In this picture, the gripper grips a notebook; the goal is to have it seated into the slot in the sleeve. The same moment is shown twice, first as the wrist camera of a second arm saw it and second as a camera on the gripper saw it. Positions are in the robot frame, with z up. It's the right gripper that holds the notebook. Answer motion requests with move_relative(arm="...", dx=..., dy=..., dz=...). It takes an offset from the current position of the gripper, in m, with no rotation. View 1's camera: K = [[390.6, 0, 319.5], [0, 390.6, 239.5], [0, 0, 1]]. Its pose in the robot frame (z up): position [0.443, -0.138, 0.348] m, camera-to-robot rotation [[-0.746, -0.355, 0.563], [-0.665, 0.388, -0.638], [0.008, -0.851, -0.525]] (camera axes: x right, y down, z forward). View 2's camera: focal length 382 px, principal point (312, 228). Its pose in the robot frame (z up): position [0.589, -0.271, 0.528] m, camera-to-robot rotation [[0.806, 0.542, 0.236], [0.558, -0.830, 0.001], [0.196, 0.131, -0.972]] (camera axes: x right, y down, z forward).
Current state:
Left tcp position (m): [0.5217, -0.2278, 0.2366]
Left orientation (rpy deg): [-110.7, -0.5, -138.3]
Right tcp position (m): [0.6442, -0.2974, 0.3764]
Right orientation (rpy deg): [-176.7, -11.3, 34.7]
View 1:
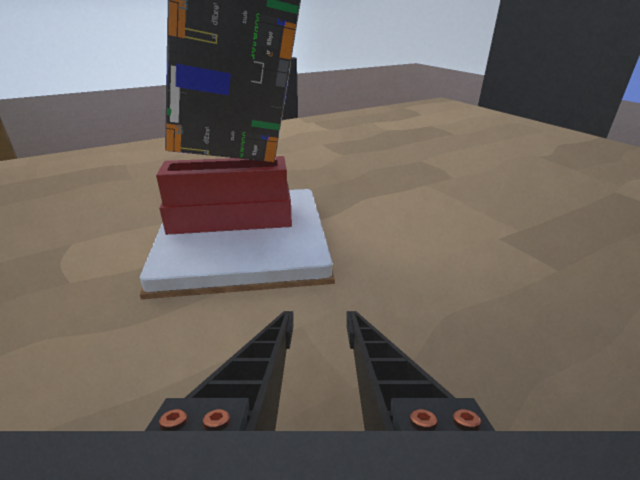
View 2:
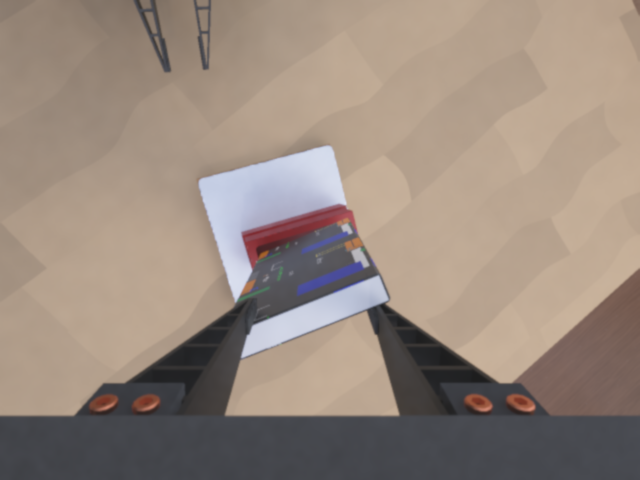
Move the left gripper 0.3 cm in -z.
move_relative(arm="left", dx=0.0000, dy=0.0000, dz=-0.0030)

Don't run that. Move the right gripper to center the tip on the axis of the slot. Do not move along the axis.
move_relative(arm="right", dx=0.0000, dy=-0.0005, dz=0.0000)

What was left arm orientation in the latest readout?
[-110.7, -0.5, -138.3]
